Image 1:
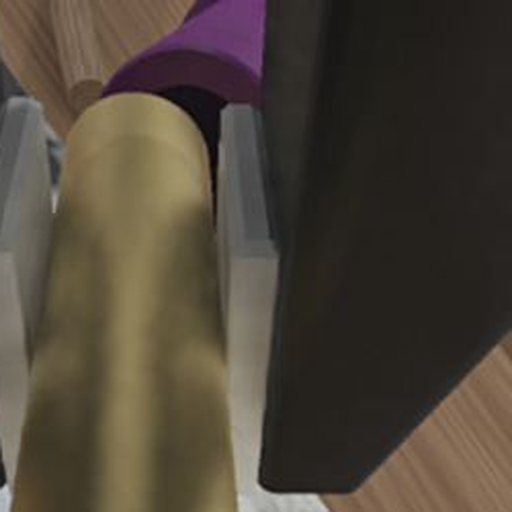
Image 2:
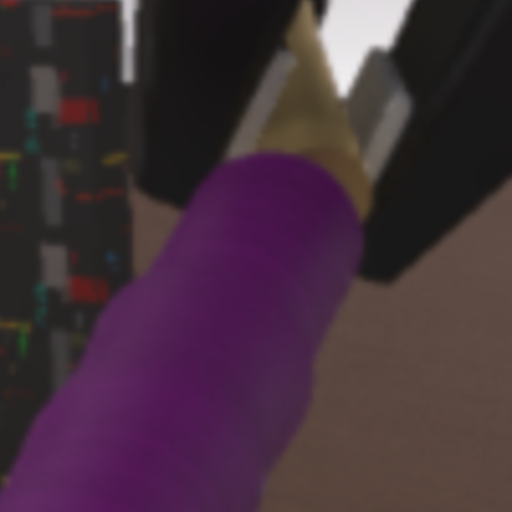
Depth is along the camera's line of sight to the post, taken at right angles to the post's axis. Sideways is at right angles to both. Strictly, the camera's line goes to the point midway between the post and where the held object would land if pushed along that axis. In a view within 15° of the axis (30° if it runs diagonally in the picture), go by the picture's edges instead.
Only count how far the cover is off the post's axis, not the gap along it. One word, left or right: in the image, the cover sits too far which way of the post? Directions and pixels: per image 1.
right

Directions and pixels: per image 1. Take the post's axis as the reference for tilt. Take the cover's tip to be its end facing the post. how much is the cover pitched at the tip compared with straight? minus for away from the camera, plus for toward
+9°

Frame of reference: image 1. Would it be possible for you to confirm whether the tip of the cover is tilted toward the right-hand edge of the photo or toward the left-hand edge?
It is tilted toward the left-hand edge.

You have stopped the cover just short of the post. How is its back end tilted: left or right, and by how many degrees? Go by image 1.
Right, 18°

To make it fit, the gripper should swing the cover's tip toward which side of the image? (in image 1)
Right

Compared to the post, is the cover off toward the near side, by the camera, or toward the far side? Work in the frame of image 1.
Toward the far side, 2.2 mm.

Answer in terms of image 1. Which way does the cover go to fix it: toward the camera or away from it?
Toward the camera, 2.2 mm.
